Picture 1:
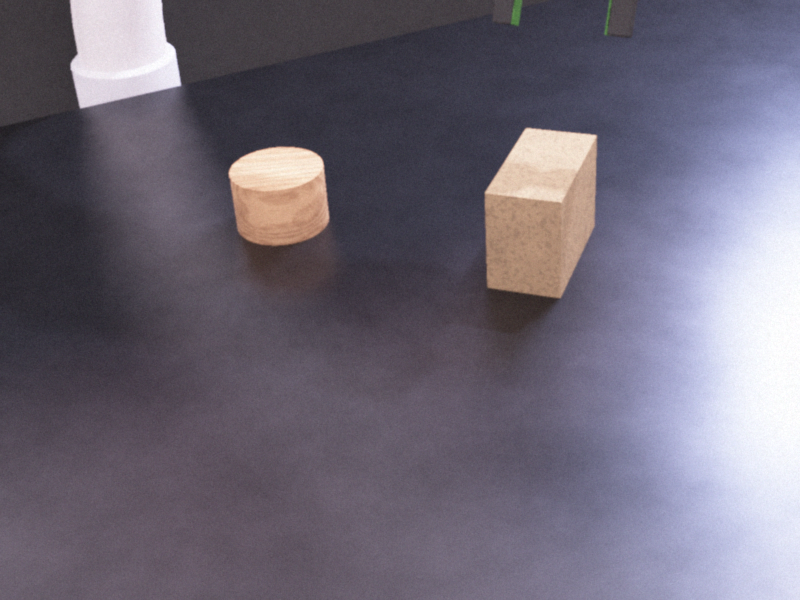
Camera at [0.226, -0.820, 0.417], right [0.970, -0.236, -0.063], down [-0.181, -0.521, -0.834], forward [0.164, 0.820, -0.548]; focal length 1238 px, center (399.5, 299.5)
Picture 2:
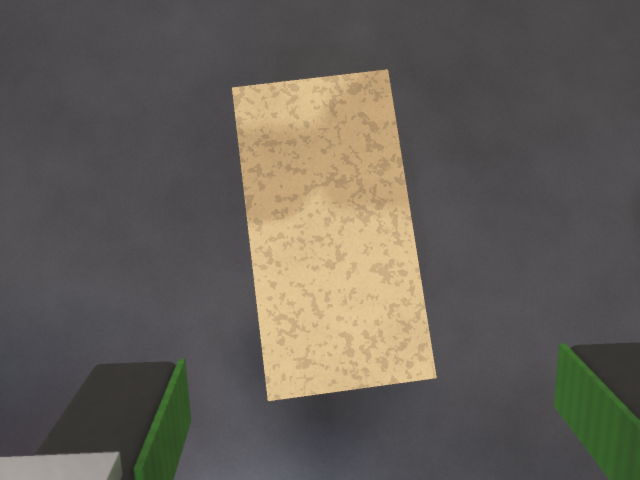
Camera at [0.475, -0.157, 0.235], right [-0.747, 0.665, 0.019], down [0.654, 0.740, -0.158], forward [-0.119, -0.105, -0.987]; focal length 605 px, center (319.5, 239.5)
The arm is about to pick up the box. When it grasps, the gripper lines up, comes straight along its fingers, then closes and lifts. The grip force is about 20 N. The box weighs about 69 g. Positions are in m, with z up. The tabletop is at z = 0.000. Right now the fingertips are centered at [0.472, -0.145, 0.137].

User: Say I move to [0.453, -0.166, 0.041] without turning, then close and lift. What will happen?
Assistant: It's held firmly, and lifts cleanly.

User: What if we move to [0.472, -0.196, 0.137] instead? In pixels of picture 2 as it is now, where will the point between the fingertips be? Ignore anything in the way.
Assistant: [166, 147]

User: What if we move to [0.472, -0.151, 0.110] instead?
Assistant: [341, 351]

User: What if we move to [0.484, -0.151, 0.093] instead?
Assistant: [295, 385]

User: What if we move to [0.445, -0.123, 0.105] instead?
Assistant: [522, 366]
